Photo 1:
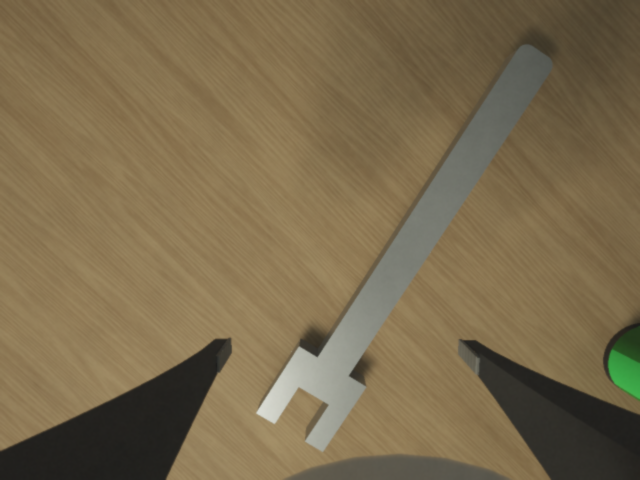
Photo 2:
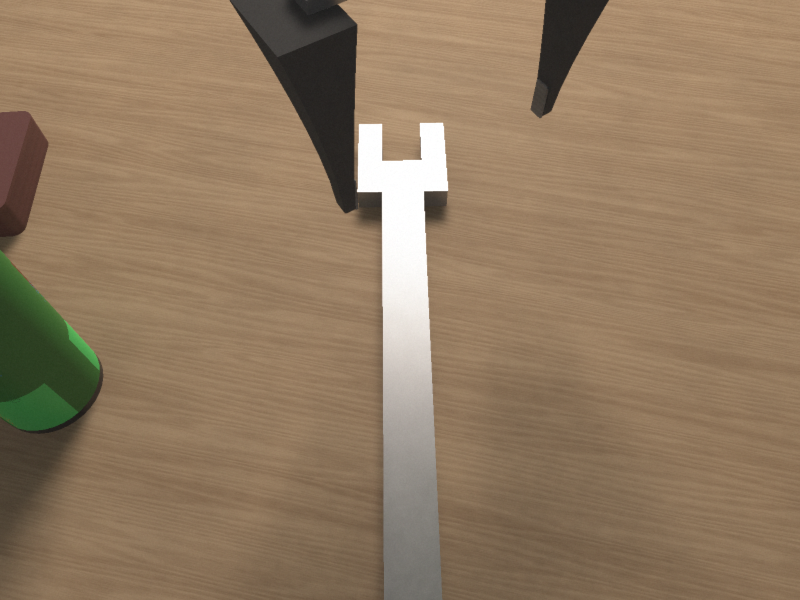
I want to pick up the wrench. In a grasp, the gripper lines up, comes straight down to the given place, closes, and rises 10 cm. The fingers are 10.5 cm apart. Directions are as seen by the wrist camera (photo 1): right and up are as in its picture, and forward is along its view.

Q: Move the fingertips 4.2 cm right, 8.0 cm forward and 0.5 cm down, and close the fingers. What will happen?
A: It swings in the fingers, since they grip too far from its center of mass.
